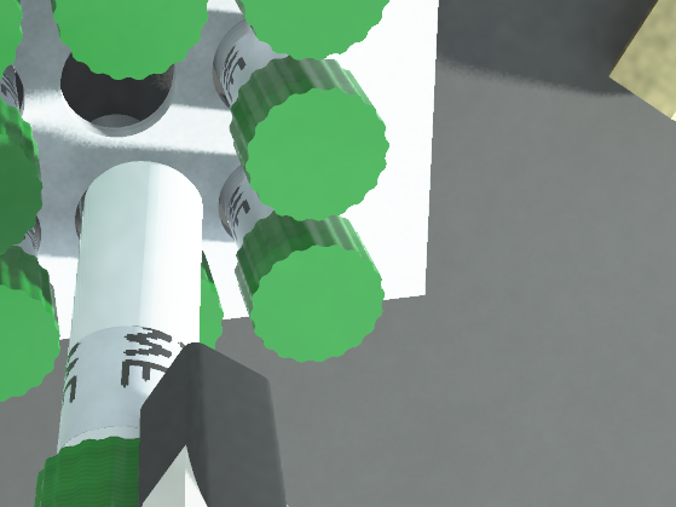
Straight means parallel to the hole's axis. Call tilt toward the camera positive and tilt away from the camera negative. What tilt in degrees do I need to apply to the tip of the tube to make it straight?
-16°
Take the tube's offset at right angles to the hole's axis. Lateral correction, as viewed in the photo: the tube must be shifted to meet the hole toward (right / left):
Right
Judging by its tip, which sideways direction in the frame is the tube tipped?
Right
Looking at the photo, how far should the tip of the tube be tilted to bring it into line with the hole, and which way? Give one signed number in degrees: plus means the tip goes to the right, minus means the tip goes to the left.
-13°
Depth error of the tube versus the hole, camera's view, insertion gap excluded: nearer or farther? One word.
farther
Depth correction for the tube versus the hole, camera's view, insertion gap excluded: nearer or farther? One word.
nearer
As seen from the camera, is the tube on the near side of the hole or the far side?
far
